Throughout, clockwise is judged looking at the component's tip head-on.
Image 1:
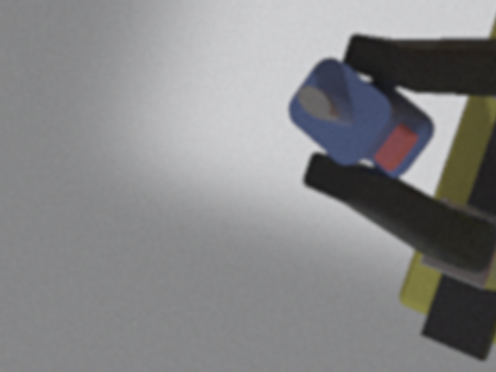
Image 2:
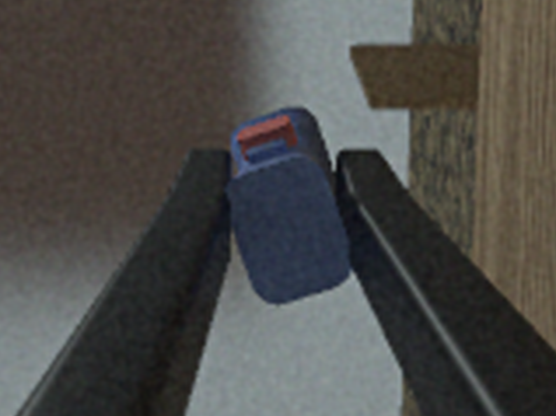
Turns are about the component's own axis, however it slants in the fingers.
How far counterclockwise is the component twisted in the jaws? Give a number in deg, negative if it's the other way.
-19
